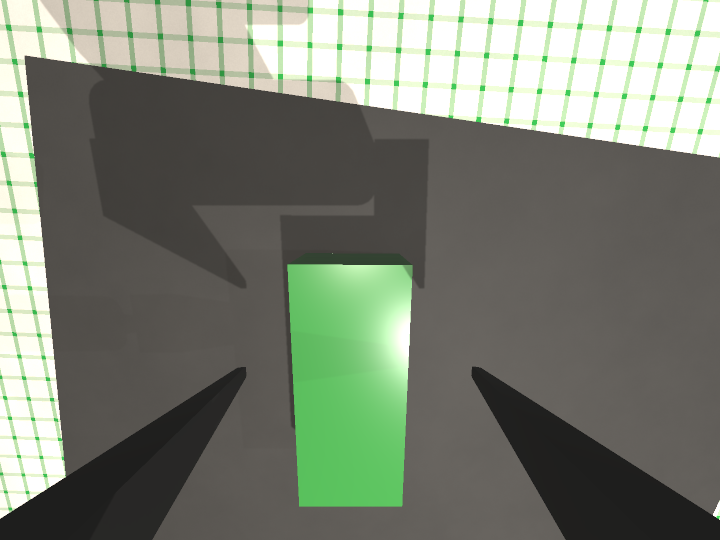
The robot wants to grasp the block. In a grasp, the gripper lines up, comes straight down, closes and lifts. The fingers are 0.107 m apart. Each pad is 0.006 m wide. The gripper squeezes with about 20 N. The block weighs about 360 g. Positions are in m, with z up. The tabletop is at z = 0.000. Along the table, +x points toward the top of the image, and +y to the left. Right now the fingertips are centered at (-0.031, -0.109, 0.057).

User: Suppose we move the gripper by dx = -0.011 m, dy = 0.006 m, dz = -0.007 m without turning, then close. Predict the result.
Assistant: The fingers miss it, and close on air.

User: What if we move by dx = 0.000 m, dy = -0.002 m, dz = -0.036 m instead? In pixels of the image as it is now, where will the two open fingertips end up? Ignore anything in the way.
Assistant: (275, 337) and (450, 337)
